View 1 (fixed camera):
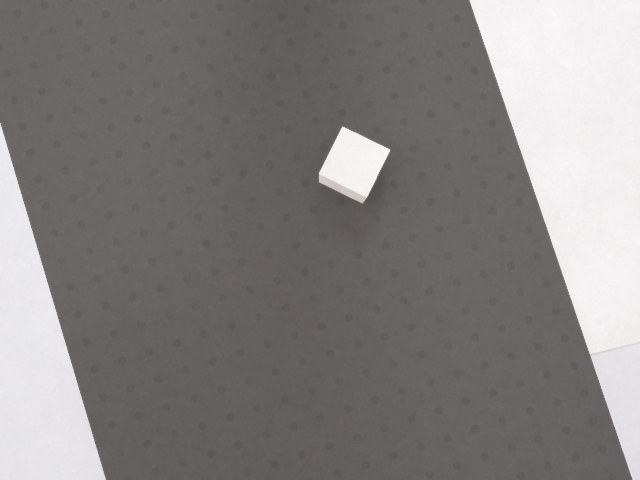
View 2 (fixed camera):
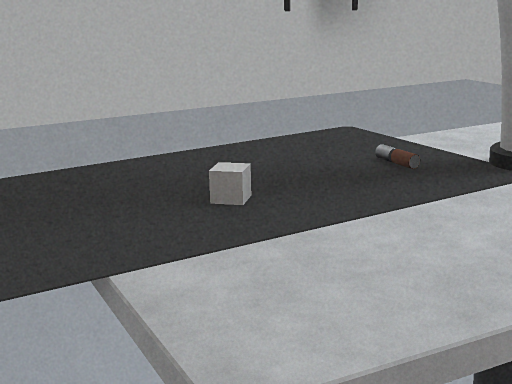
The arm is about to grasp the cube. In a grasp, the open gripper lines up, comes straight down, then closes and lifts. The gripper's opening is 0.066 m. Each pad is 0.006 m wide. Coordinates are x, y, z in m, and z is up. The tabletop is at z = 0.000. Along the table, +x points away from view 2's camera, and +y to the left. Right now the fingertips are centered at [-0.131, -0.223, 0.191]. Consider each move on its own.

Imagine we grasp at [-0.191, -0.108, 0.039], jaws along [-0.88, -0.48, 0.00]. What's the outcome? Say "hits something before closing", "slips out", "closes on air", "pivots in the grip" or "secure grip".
closes on air

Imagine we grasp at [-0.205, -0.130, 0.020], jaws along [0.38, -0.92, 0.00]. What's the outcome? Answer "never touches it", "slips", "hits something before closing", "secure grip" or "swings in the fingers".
slips

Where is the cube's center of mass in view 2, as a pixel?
[230, 183]

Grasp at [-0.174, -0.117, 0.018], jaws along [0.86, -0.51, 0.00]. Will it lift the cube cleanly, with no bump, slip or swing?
Yes.

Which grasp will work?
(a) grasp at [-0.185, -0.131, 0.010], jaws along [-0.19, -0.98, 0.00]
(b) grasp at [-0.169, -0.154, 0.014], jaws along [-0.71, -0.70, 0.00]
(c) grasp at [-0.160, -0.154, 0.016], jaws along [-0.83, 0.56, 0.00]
(a)

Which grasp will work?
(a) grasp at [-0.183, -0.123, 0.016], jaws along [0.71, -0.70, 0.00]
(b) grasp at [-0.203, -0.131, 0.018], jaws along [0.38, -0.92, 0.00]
(a)

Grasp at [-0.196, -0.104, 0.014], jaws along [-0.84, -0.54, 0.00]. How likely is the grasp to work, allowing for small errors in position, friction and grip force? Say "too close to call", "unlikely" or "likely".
unlikely

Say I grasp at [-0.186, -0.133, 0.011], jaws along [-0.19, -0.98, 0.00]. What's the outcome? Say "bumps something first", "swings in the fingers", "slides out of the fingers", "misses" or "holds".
holds

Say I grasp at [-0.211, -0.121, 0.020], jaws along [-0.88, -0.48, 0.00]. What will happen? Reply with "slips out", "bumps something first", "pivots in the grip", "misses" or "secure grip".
bumps something first

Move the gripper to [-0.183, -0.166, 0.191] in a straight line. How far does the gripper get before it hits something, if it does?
All the way
